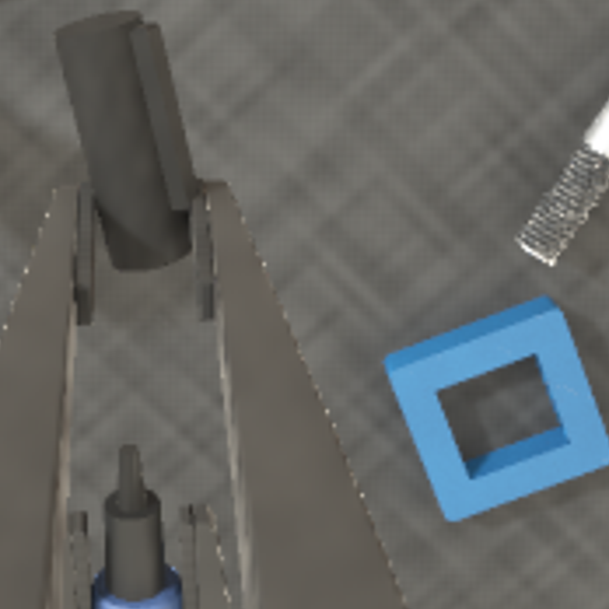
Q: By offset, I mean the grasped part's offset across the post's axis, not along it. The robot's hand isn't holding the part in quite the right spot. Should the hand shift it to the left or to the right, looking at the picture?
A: It should shift it to the left.
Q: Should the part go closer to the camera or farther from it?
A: Farther
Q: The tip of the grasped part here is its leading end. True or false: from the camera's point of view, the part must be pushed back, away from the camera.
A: True
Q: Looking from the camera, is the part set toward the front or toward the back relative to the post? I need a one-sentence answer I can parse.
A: It is set toward the front.
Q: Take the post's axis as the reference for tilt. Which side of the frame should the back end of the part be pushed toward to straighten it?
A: Right
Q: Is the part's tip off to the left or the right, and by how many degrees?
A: The right, 11°
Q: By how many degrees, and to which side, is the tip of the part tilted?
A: 11° to the right
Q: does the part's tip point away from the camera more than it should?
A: no
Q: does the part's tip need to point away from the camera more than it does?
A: yes
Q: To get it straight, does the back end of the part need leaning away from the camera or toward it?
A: Toward the camera
